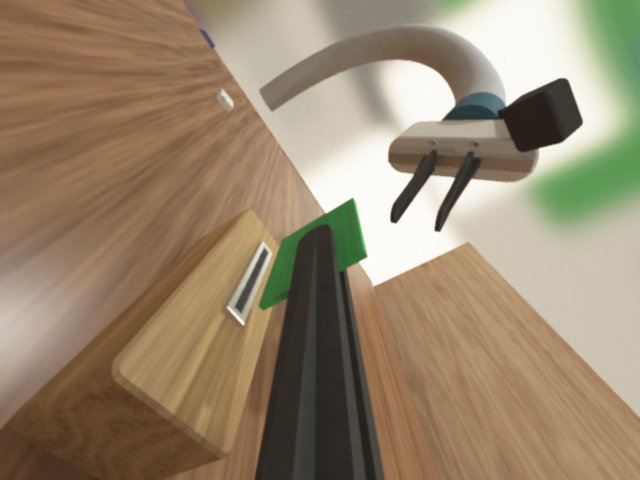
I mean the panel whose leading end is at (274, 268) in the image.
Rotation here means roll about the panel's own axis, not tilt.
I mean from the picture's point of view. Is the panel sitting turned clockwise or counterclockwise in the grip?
clockwise
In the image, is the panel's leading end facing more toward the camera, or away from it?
away
